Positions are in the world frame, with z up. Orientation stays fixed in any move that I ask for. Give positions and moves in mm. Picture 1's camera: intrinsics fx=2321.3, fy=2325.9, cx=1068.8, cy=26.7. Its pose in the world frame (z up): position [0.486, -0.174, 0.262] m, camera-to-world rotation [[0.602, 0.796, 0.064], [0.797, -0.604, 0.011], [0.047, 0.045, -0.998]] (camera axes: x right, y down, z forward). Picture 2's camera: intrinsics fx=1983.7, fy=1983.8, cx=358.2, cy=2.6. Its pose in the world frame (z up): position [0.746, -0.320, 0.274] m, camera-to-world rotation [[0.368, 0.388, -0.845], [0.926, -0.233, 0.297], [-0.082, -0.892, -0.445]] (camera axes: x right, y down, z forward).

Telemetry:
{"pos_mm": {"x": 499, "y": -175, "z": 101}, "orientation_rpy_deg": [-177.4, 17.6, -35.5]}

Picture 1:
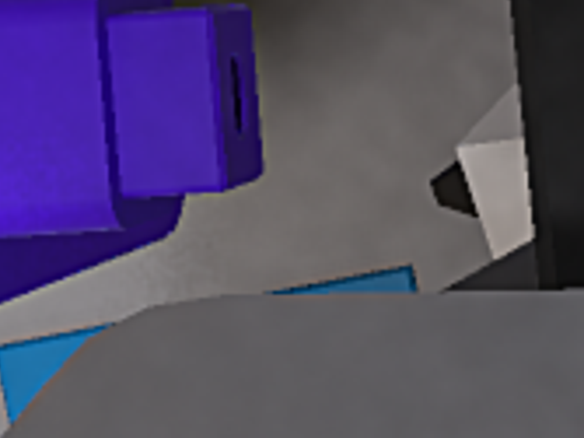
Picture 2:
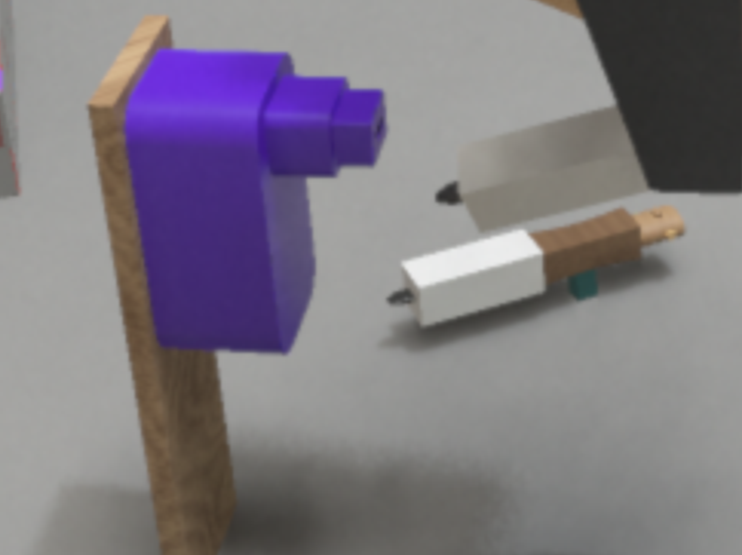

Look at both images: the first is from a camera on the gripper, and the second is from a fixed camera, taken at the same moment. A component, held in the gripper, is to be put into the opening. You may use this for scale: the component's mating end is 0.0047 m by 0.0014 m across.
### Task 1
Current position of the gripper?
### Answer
{"x": 499, "y": -175, "z": 101}

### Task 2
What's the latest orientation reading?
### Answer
[-177.4, 17.6, -35.5]
